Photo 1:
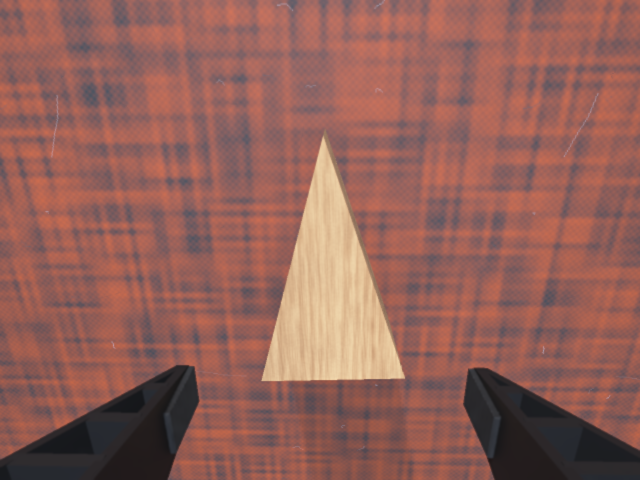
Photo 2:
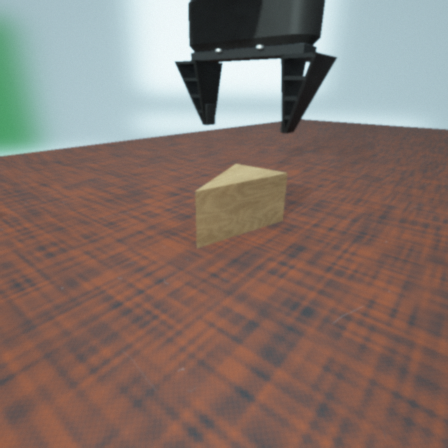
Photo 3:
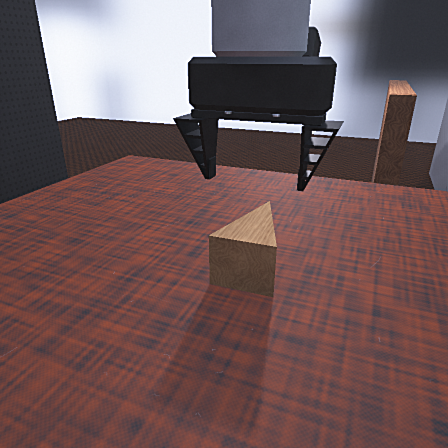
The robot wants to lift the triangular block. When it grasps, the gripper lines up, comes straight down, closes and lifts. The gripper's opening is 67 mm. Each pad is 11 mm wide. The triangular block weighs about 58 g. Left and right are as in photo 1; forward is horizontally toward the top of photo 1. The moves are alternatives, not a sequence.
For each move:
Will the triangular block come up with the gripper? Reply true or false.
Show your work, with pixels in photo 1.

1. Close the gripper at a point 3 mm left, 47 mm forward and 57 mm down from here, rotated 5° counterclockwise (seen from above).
Open fingertips: (228, 170) and (418, 152)
Their height above the table: 22 mm
Way in: clear.
The fingers overlap it by 21 mm from their tips.
Width at the pads: 9 mm
Once gripped, the pads press on it about 15° from head-on.
Weight: about 58 g
Center of mass: (330, 282), 47 mm horizontally from the middle of where it's gripped
The pads can hold that.
Answer: true

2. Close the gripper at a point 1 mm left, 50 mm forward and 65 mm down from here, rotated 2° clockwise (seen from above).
Open fingertips: (237, 150) and (418, 155)
Their height above the table: 14 mm
Way in: clear.
The fingers overlap it by 29 mm from their tips.
Width at the pads: 9 mm
Once gripped, the pads press on it about 15° from head-on.
Weight: about 58 g
Center of mass: (330, 282), 49 mm horizontally from the middle of where it's gripped
The pads can hold that.
Answer: true

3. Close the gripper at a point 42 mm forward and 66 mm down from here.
Open fingertips: (241, 174) and (419, 173)
Their height above the table: 14 mm
Way in: clear.
The fingers overlap it by 30 mm from their tips.
Width at the pads: 13 mm
Once gripped, the pads press on it about 15° from head-on.
Weight: about 58 g
Center of mass: (330, 282), 41 mm horizontally from the middle of where it's gripped
The pads can hold that.
Answer: true

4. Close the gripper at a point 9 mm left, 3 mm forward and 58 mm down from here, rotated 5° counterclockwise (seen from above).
Open fingertips: (224, 283) and (394, 269)
Their height above the table: 22 mm
Way in: clear.
The fingers overlap it by 22 mm from their tips.
Width at the pads: 35 mm
Once gripped, the pads press on it about 15° from head-on.
Weight: about 58 g
Center of mass: (330, 282), 3 mm horizontally from the middle of where it's gripped
The pads can hold that.
Answer: true

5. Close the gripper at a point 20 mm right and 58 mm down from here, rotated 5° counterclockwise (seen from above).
Open fingertips: (296, 290) and (466, 277)
Their height above the table: 21 mm
Way in: a finger hits the triangular block at (289, 333).
Answer: false

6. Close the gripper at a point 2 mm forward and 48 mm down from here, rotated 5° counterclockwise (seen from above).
Open fingertips: (240, 297) and (421, 283)
Their height above the table: 31 mm
Way in: clear.
The fingers overlap it by 12 mm from their tips.
Width at the pads: 36 mm
Once gripped, the pads press on it about 15° from head-on.
Weight: about 58 g
Center of mass: (330, 282), 1 mm horizontally from the middle of where it's gripped
The pads can hold that.
Answer: true
